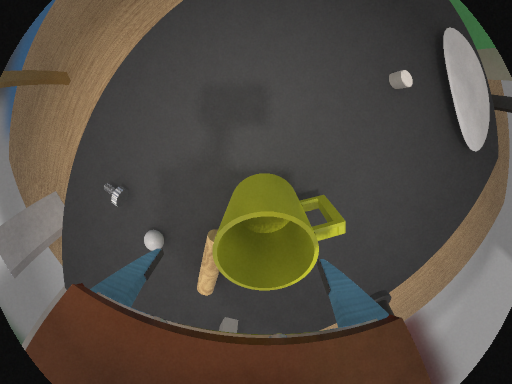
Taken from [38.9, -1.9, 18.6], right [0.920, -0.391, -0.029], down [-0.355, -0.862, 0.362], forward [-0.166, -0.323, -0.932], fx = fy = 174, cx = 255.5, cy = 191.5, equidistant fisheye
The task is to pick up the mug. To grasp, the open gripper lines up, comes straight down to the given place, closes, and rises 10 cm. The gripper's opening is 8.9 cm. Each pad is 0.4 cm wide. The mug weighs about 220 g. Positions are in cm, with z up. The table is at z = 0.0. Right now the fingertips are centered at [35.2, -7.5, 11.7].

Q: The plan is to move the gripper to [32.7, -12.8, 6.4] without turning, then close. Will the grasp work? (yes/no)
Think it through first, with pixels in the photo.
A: Open fingertips: [201, 261] and [290, 266]
Their height above the table: 6.4 cm
Way in: clear.
The fingers overlap it by 2.6 cm from their tips.
They only catch its edge, so the first finger pushes it aside.
Answer: no
